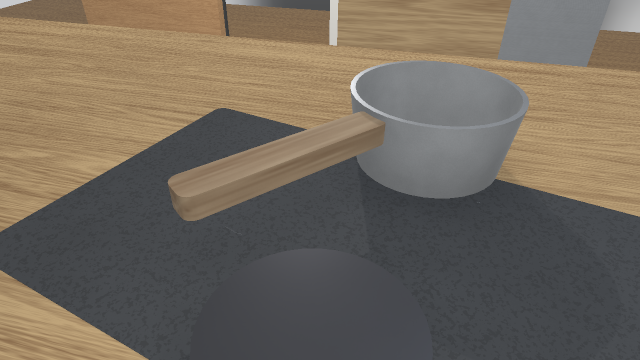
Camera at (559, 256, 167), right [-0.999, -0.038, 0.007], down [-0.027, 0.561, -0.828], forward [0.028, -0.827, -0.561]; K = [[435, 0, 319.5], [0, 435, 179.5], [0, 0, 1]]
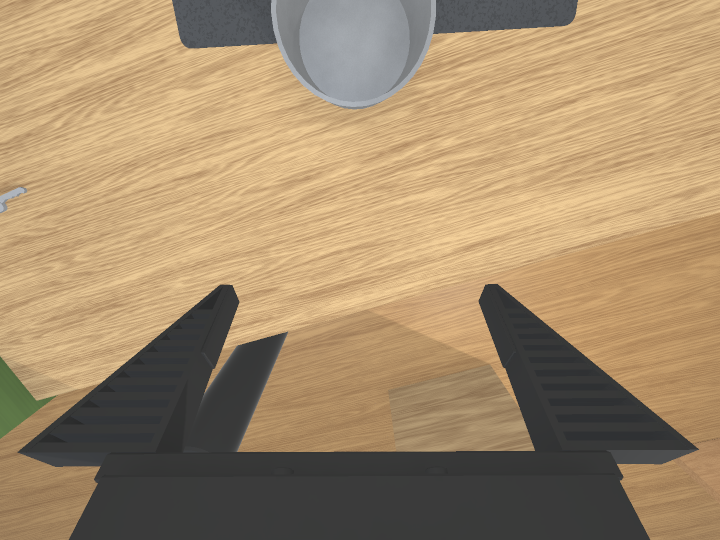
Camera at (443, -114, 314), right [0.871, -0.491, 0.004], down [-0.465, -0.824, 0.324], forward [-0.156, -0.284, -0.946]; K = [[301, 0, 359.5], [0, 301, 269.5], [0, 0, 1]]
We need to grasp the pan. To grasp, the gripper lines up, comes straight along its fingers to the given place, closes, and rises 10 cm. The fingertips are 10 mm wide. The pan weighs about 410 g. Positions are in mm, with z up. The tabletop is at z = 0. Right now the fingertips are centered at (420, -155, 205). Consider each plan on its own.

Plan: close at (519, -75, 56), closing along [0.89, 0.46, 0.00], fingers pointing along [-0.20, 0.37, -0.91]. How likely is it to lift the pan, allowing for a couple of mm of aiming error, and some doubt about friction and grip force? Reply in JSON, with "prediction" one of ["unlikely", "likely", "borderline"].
{"prediction": "unlikely"}

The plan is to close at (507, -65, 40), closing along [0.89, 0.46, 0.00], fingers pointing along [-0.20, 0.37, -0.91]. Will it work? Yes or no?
No
